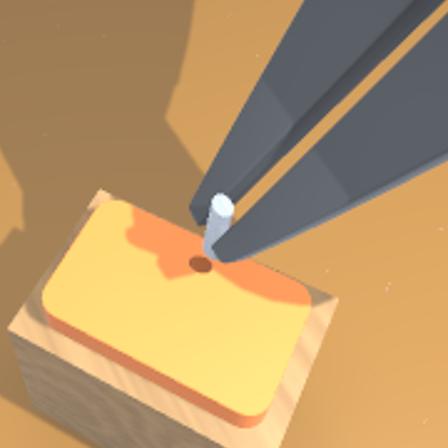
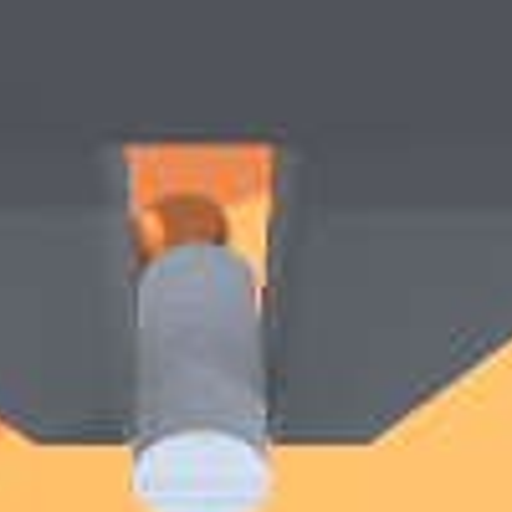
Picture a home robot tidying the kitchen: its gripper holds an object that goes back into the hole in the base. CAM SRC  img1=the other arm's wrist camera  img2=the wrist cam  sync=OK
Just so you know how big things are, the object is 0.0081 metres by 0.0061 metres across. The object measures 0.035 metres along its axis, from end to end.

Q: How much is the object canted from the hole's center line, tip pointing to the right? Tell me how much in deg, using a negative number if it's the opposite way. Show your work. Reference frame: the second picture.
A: Tip at [200, 286]
30 mm back along its center line: [201, 448]
If it were straight, that would be at [155, 432]
The difference has a component of 48.0 px to the right
At about 16.59 px/mm, that's 48.0 / 16.59 = 2.9 mm
Its back end leans asin(2.9 / 30) = 6° that way, so its tip points to the left
So: -6

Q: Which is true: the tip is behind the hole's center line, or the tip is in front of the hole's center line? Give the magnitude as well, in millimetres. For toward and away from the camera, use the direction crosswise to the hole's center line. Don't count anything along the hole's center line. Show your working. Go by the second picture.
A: The second picture: tip at [200, 286], hole at [175, 244]
The first picture: tip at [212, 249], hole at [200, 264]
Let g be the gap along the axis, d the offset away from the second picture's camera, and s the offset to the right in the second picture
s ≈ 2.6 mm
In the second picture it looks 2.0 mm out along the axis: 0.29 g + 0.96 d - 0.02 s = 2.0
In the first picture it looks 5.6 mm out along the axis: 0.46 g - 0.29 d - 0.84 s = 5.6
Solving: g = 15.3 mm, d = -2.5 mm
So: 2.5 mm in front

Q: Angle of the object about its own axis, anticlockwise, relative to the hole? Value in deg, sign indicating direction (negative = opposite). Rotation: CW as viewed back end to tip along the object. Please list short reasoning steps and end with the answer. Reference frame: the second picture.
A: Across its tip, its midline runs from [142, 285] to [257, 286]
Matched to the hole, that would run from [153, 318] to [247, 253]
So it's rolled about 35° clockwise
So: -35
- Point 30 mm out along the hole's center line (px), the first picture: [206, 222]
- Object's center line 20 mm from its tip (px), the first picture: [218, 225]
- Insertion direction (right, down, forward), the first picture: [0.01, 0.62, 0.78]
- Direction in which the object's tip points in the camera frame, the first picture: [0.00, 0.54, 0.84]
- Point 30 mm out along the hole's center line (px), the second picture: [131, 374]
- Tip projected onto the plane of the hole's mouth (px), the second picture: [218, 225]
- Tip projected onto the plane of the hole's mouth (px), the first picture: [209, 269]
